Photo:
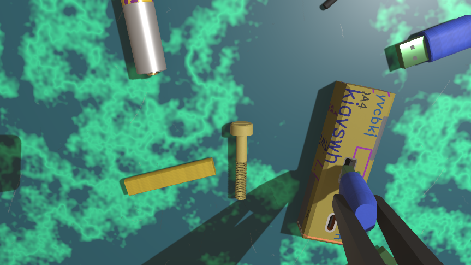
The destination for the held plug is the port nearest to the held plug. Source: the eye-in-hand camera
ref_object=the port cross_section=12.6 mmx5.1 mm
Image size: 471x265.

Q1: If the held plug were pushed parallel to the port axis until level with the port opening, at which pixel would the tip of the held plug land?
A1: (343, 173)

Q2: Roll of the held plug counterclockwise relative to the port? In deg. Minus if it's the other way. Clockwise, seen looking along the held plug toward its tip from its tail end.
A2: 10

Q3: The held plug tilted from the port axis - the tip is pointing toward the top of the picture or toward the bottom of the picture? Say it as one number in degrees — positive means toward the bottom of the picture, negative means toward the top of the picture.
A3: -1

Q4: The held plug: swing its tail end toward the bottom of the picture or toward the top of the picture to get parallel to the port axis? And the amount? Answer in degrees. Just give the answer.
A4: up, 1°

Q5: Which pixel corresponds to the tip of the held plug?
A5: (345, 176)

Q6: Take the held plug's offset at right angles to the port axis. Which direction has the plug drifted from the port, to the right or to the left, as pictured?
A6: It has drifted to the left.

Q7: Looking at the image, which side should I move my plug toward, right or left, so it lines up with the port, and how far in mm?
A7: Right, 2.0 mm

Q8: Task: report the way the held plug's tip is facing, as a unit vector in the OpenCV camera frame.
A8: [0.15, -0.27, 0.95]

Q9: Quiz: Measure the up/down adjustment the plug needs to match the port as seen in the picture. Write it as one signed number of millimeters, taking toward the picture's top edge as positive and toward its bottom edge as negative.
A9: +1.4 mm

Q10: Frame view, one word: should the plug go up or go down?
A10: up

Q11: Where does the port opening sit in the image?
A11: (347, 171)

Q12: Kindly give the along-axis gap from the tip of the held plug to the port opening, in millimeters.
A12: 4.0 mm

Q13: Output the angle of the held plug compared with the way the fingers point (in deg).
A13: 14°

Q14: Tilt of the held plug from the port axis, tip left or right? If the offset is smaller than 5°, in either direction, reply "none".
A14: right

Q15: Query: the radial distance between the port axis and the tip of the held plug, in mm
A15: 2.5 mm
